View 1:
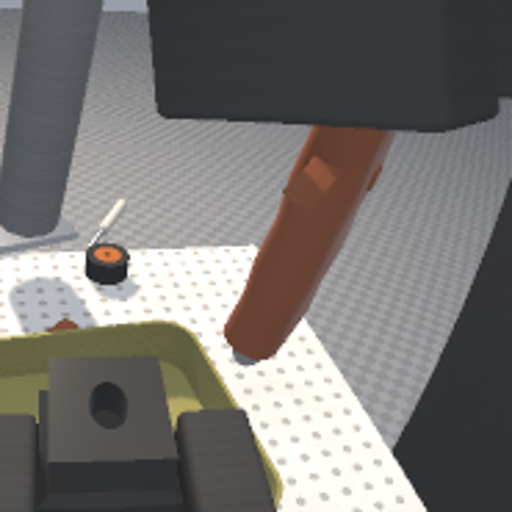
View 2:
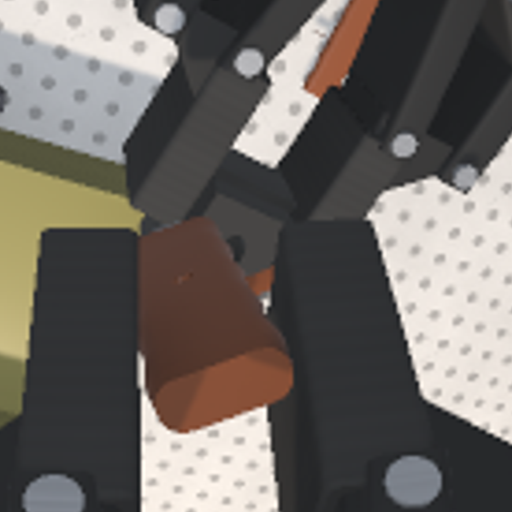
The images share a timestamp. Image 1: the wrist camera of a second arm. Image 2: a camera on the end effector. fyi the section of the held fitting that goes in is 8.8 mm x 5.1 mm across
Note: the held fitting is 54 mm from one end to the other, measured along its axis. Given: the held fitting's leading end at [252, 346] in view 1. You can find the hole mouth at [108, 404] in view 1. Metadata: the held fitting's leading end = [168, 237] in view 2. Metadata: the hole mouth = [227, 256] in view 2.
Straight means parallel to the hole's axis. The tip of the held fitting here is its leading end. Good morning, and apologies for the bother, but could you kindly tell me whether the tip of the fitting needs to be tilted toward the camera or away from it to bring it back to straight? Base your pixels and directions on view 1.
Toward
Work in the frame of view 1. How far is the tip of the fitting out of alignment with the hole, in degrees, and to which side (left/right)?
9 degrees, left
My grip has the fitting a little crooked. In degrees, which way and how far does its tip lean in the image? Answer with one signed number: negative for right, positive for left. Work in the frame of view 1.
9°
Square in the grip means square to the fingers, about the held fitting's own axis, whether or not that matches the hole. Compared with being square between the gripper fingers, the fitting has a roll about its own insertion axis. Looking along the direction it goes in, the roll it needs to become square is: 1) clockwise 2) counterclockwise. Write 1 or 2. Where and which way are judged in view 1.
1
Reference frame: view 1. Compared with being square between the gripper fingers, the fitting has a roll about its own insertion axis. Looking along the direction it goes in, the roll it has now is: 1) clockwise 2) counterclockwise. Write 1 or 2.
2
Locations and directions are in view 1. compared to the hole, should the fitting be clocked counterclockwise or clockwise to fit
counterclockwise
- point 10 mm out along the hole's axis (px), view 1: [112, 350]
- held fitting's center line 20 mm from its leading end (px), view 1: [314, 222]
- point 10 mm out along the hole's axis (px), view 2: [236, 286]
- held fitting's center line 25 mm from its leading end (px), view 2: [188, 292]
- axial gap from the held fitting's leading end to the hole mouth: 14.1 mm
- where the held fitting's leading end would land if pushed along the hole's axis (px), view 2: [160, 196]
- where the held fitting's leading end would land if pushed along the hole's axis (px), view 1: [233, 425]
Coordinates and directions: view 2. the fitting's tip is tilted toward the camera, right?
no
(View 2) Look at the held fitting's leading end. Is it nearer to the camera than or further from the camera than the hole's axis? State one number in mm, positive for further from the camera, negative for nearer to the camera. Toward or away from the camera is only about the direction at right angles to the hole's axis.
-14.9
